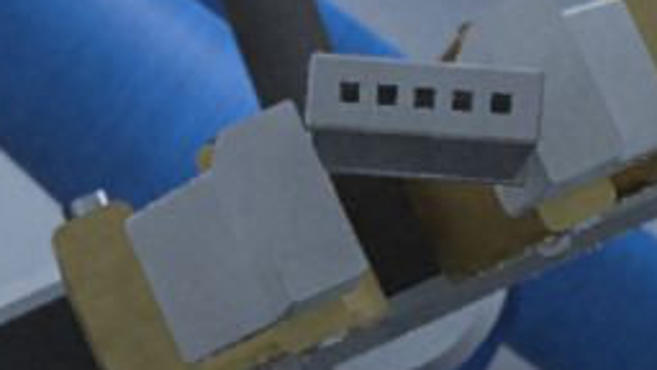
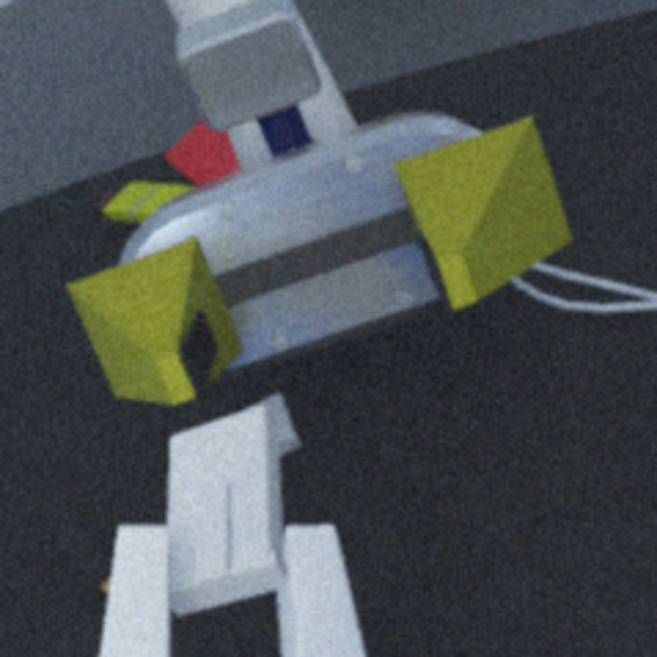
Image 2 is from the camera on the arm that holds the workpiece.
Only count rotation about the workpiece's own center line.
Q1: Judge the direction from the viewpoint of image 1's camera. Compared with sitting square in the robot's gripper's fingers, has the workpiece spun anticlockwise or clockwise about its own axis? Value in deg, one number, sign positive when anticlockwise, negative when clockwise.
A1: -29
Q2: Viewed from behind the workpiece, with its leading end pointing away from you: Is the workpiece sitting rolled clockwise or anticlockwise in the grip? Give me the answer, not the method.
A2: anticlockwise
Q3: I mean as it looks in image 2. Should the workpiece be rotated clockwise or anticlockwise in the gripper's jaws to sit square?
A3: clockwise
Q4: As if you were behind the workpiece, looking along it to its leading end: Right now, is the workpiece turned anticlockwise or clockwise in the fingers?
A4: anticlockwise
